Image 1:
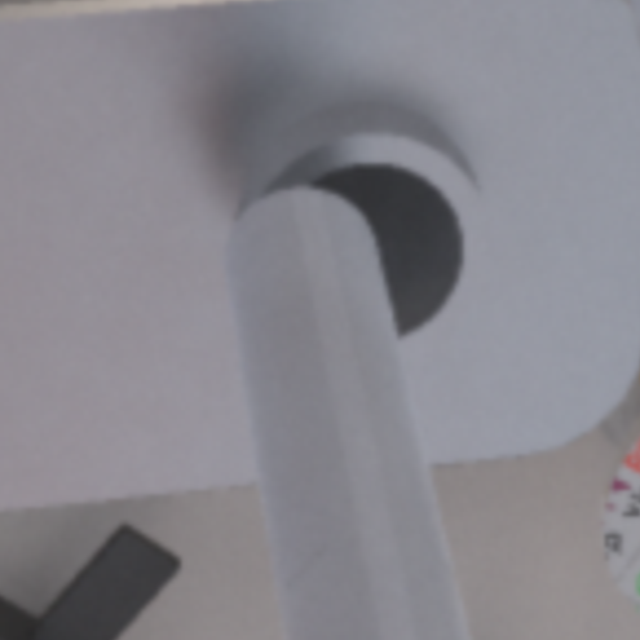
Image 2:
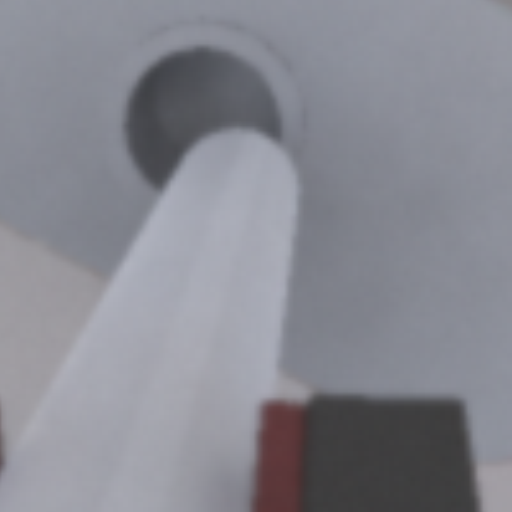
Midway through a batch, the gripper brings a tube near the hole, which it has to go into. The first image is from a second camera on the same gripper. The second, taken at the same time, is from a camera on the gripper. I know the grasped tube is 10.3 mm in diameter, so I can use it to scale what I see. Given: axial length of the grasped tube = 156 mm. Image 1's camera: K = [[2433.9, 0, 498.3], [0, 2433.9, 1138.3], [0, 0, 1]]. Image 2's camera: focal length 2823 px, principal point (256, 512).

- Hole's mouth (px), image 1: (368, 256)
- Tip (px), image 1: (300, 260)
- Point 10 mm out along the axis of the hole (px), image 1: (388, 329)
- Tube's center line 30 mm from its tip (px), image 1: (353, 525)
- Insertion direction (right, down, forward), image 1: [-0.16, -0.73, 0.66]
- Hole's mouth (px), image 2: (202, 126)
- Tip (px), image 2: (236, 190)
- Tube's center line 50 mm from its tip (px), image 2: (211, 266)
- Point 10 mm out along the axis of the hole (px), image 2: (193, 139)
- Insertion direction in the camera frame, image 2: [0.05, -0.24, 0.97]
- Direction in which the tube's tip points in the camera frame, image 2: [0.03, -0.21, 0.98]
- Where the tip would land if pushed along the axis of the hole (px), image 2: (240, 183)
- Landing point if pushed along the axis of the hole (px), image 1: (292, 225)

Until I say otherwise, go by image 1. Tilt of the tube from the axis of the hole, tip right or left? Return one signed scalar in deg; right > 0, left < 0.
1

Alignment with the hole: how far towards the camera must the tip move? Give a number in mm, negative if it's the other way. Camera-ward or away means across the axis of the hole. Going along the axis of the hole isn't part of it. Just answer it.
-4

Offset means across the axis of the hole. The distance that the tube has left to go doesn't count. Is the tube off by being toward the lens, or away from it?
Toward the lens, 4 mm.

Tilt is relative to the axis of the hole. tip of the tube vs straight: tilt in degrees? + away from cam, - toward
-2°

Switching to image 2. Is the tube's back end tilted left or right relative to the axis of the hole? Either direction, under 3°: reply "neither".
neither

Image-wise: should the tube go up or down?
Up

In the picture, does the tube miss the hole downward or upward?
It misses downward in the picture.
